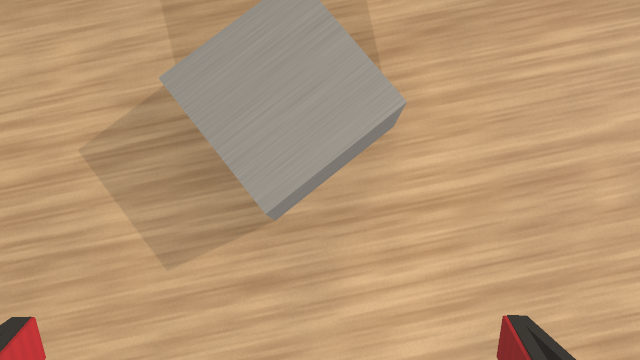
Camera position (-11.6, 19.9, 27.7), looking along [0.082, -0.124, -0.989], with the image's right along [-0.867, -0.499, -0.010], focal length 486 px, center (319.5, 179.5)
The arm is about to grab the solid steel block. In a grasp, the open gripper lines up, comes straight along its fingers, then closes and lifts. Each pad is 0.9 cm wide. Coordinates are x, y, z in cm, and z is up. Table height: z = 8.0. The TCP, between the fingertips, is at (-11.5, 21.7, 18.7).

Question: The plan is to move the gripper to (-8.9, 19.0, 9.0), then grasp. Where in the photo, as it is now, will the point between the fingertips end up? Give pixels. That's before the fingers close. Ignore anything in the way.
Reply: (276, 198)

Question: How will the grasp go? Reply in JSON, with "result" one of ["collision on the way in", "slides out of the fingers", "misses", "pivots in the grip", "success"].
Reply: {"result": "slides out of the fingers"}

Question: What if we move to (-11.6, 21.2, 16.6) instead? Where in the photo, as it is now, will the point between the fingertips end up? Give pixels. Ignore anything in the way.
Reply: (297, 306)

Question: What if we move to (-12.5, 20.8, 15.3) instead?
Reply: (339, 301)

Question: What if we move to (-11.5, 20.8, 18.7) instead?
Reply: (294, 292)

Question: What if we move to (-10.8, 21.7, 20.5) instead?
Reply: (217, 335)
